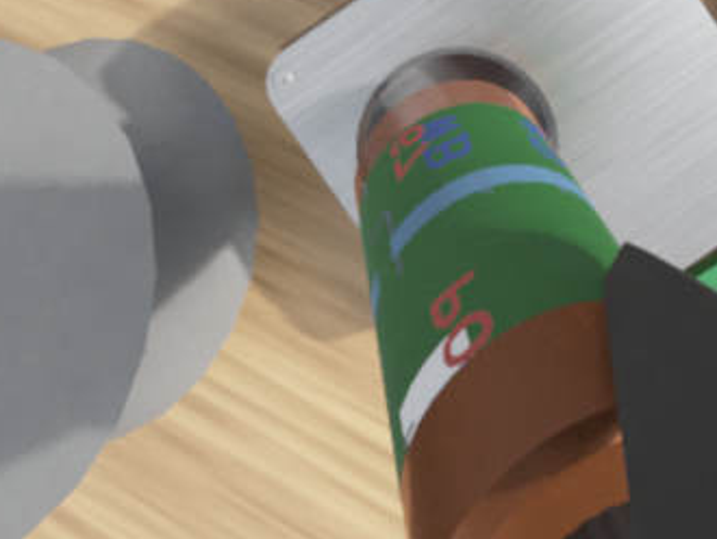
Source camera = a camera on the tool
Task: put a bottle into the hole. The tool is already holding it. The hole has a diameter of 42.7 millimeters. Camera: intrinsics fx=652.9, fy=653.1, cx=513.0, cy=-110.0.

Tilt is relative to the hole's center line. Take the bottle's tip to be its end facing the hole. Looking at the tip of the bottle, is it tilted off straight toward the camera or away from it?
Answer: Toward

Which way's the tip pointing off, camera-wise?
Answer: Toward the camera.

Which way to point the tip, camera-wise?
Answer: Away from the camera.

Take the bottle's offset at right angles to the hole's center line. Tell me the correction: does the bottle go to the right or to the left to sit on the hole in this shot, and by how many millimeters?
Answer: To the right, 1.2 millimeters

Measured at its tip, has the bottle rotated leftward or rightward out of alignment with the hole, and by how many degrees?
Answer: Leftward, 19°

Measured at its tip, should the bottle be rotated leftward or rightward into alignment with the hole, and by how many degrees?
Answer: Rightward, 19°

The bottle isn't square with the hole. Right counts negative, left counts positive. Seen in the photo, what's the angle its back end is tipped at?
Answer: -19°
